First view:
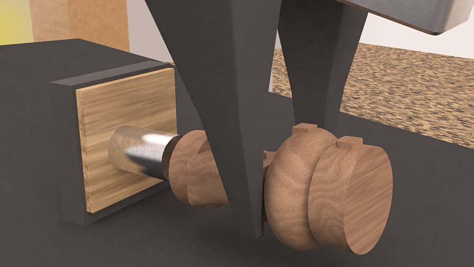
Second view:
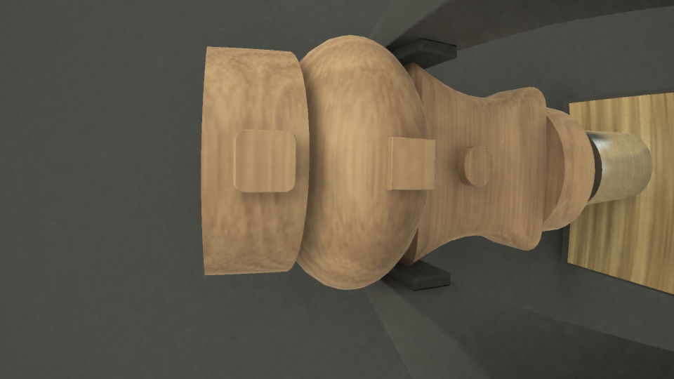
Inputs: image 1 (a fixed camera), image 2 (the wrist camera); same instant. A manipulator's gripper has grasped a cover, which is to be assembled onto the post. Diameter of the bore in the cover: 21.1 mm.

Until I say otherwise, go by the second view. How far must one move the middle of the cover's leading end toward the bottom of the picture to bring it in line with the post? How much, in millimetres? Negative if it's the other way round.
0.1
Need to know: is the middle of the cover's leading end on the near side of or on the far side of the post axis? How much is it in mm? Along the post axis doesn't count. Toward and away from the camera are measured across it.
1.8 mm to the far side
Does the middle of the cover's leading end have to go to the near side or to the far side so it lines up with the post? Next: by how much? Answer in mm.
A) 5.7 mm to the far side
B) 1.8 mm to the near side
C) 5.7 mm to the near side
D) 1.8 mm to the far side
B
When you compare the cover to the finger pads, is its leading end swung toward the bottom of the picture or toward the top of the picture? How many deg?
0.0°
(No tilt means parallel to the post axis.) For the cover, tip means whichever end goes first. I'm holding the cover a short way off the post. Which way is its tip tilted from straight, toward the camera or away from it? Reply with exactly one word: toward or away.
away
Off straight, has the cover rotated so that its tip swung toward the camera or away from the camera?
Away from the camera
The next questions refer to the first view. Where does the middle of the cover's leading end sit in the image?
[194, 166]
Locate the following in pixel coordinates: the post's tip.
[177, 158]
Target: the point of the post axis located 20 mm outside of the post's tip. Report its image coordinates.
[214, 167]
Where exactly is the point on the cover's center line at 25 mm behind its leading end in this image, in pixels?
[240, 175]
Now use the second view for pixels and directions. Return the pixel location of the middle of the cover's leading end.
[545, 169]
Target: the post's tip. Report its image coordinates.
[572, 168]
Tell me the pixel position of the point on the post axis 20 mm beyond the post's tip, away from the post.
[522, 171]
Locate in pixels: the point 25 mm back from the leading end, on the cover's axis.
[475, 166]
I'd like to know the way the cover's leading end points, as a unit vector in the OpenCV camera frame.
[0.94, -0.01, 0.33]
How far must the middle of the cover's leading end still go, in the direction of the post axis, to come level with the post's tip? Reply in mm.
9.2 mm
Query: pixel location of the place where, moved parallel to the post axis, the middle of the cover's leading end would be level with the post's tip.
[567, 168]
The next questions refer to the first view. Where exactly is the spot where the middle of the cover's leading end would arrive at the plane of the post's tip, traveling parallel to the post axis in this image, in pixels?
[177, 162]
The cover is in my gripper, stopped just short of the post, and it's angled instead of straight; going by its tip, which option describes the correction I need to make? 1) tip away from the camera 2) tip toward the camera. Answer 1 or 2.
2
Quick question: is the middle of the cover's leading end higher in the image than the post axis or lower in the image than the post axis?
lower
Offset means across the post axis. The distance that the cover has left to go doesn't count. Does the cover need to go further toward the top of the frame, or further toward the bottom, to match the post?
Further toward the top
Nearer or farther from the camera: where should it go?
nearer
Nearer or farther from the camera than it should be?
farther
